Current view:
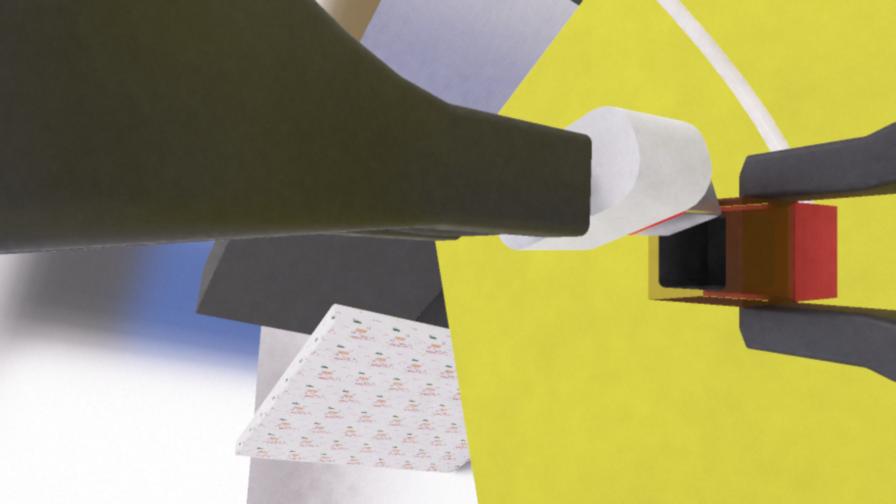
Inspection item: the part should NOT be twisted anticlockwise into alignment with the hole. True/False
True
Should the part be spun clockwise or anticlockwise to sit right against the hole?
clockwise
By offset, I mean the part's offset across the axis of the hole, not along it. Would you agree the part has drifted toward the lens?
No
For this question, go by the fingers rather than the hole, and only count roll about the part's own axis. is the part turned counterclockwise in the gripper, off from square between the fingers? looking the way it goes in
yes
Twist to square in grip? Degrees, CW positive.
+17°
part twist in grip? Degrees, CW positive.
-17°
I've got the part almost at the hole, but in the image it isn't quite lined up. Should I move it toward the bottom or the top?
bottom
